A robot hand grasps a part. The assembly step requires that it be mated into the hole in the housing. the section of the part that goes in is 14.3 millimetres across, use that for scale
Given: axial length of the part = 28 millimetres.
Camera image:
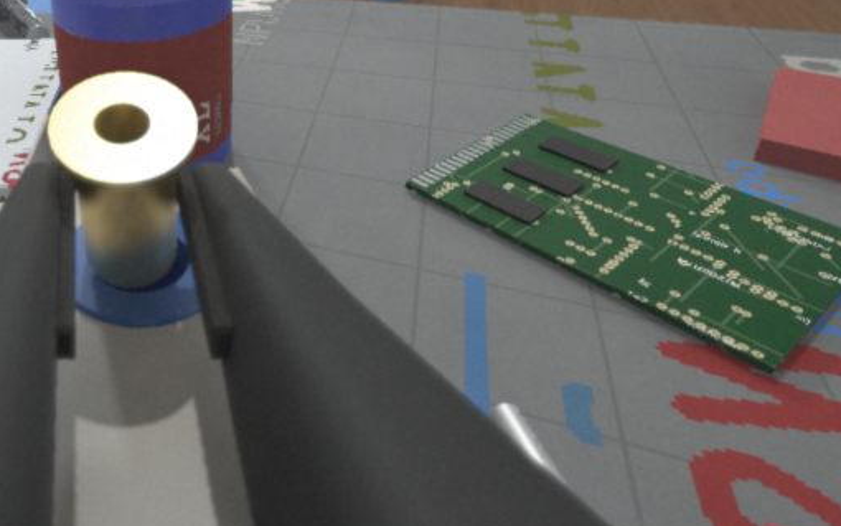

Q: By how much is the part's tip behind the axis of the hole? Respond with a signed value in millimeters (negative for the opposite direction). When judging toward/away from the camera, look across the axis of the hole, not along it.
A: 0.0

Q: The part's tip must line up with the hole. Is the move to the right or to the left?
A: Right

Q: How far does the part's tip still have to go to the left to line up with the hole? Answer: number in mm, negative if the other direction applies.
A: -1.4

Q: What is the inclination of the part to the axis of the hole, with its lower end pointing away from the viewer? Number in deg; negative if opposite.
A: 17
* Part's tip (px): (130, 246)
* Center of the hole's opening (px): (140, 257)
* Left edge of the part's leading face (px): (85, 249)
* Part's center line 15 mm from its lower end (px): (126, 187)
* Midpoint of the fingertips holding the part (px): (125, 175)
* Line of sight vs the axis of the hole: 49°
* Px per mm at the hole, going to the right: 6.3
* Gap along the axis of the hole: 2.2 mm
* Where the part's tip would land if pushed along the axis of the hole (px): (131, 257)
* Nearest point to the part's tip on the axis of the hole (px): (139, 246)
